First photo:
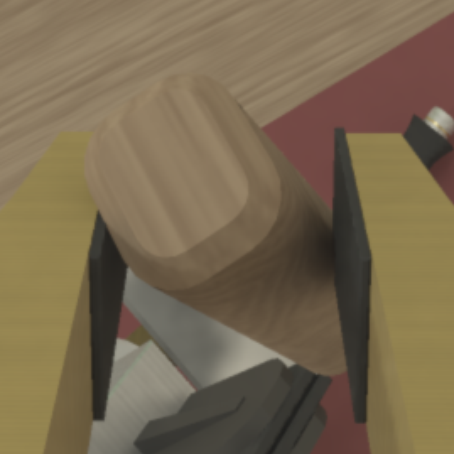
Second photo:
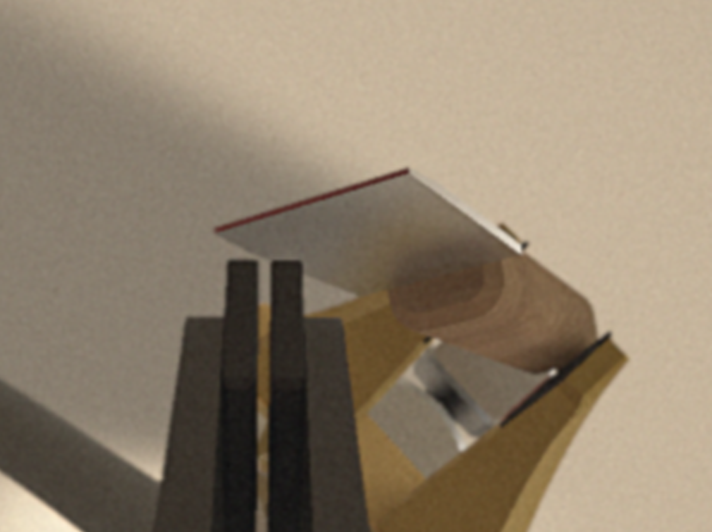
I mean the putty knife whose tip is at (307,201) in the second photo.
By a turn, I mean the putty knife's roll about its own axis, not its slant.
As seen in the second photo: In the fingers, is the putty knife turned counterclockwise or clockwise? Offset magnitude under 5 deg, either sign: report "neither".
clockwise

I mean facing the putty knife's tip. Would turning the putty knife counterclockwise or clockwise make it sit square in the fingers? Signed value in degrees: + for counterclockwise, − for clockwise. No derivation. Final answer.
30

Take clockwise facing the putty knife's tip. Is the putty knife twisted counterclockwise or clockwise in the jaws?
clockwise

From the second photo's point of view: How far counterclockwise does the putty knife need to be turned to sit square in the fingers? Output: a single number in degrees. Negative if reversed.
30
